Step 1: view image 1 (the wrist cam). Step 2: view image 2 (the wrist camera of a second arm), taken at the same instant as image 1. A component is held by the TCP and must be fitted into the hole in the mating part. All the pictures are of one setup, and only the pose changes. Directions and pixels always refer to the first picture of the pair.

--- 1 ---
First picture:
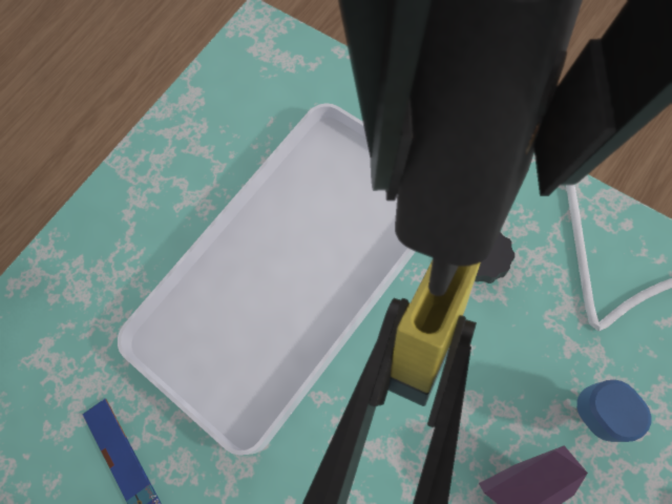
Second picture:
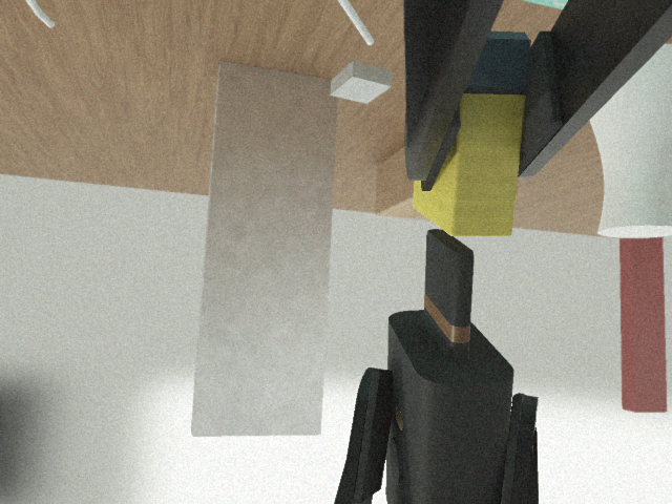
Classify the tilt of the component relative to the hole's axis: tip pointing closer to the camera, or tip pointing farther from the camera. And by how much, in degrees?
closer, 1°

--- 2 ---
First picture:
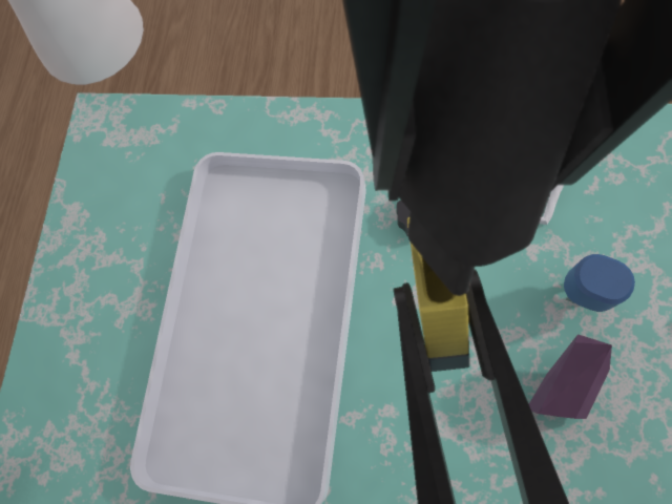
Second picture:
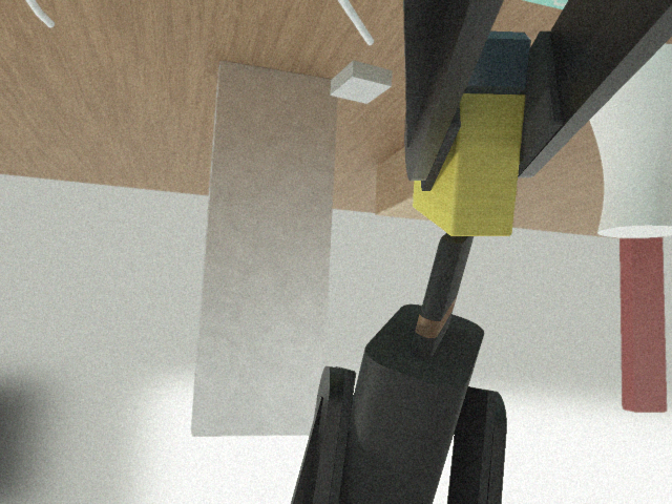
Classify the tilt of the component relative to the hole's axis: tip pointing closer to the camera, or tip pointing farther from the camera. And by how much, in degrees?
closer, 3°

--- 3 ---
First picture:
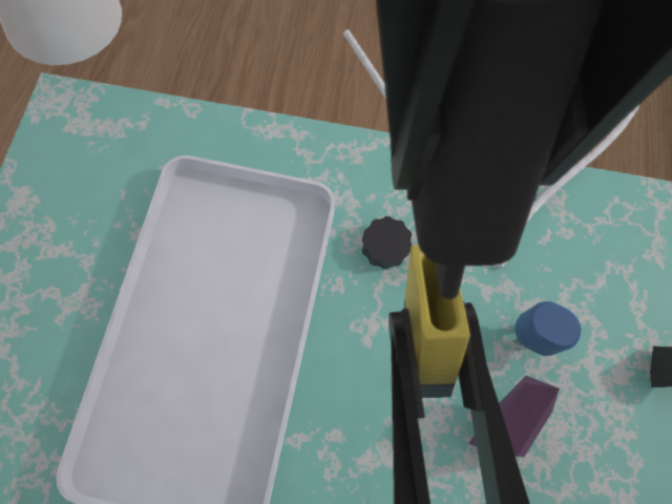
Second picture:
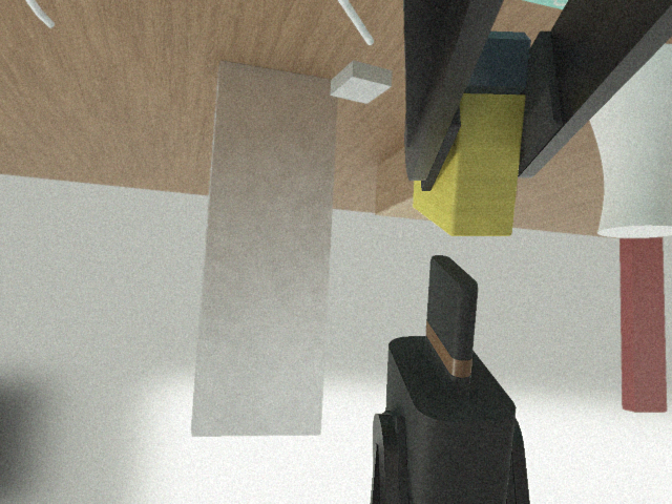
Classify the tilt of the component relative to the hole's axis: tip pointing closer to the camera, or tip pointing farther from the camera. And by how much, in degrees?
0°

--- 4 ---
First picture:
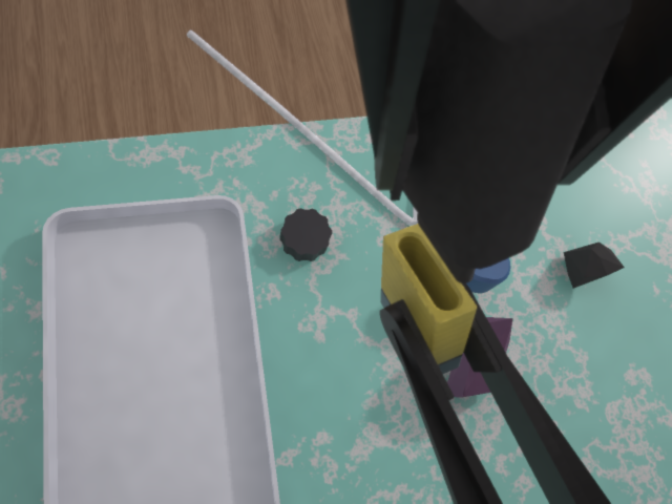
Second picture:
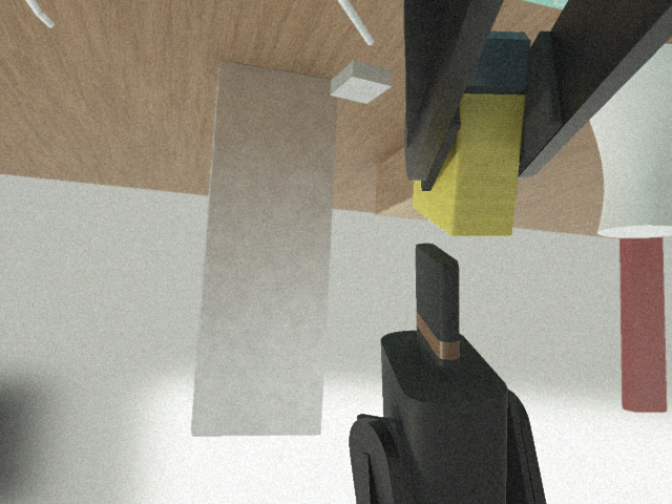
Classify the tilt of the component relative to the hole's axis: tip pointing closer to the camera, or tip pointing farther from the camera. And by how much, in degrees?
farther, 5°

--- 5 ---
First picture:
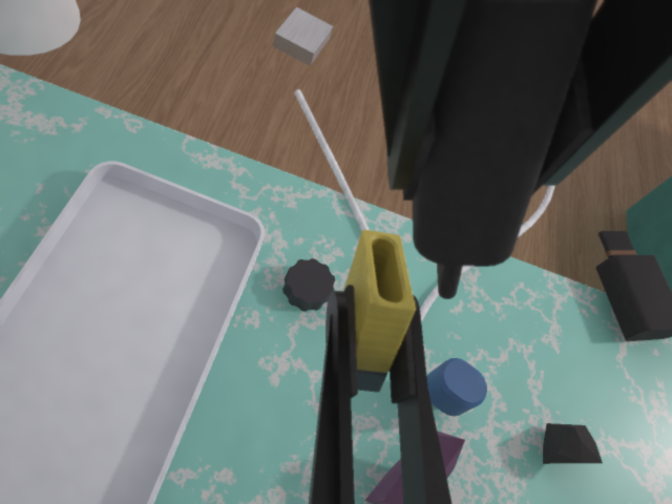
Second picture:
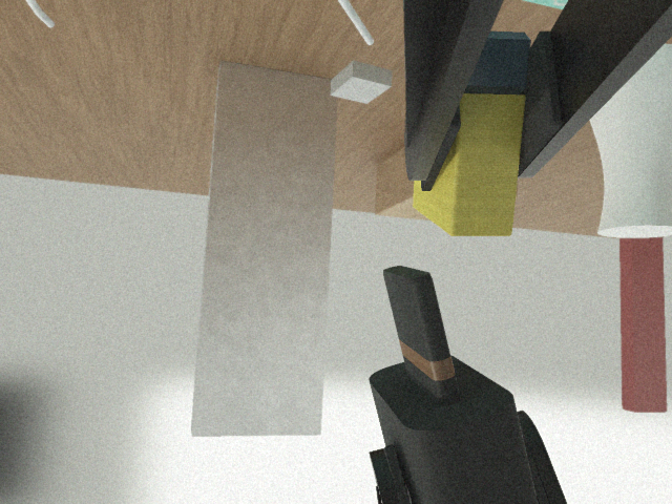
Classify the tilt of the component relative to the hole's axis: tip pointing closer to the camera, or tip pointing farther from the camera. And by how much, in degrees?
farther, 15°

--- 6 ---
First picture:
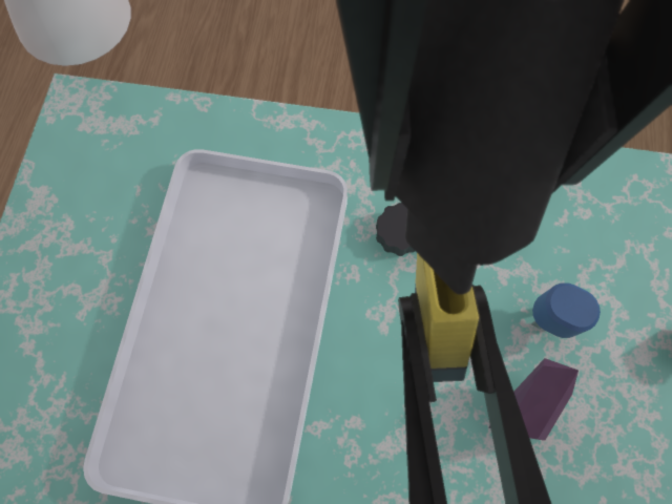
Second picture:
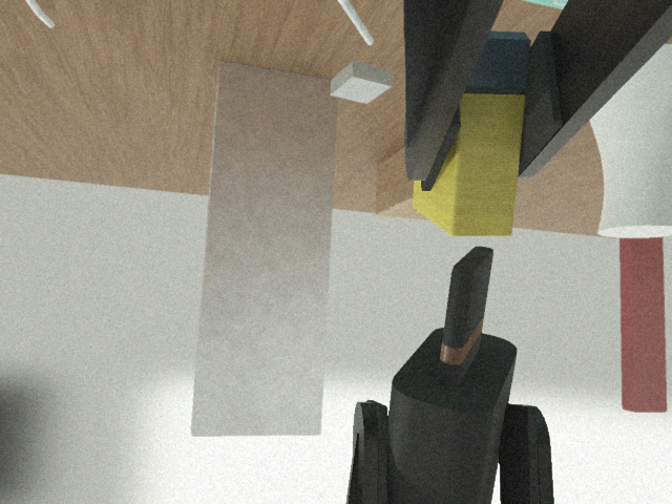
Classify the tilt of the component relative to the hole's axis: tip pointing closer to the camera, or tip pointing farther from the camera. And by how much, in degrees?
closer, 2°
